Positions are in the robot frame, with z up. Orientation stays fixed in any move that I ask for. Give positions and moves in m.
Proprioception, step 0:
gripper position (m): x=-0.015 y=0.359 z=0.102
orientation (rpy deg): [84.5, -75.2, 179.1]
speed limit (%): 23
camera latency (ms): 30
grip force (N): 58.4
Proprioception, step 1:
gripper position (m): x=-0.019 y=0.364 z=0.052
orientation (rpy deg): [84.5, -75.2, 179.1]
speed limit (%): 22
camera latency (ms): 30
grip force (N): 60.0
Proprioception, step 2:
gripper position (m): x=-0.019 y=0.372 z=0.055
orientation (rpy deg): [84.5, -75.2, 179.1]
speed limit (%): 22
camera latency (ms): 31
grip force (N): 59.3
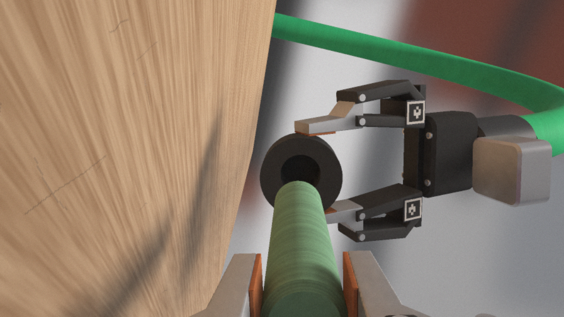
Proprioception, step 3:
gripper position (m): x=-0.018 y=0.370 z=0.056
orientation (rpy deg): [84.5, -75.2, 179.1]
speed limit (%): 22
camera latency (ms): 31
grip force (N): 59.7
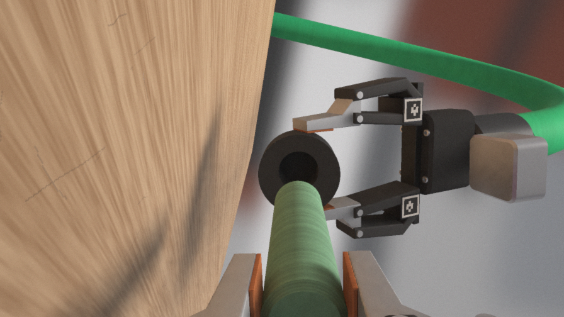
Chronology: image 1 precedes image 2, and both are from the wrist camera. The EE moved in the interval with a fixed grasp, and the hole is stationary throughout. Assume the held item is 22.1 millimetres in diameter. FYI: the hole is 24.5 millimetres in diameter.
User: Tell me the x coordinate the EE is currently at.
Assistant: -0.018 m
